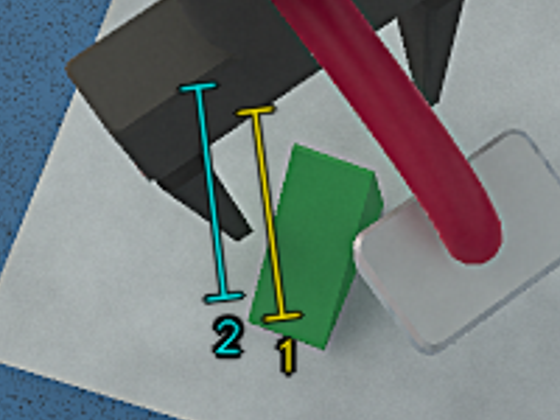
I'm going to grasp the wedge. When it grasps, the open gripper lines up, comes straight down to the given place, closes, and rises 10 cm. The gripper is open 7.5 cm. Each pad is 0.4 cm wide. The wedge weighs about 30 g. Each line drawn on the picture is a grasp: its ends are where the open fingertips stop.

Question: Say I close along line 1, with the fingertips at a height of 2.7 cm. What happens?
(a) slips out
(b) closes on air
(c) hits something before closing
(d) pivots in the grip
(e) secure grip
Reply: b
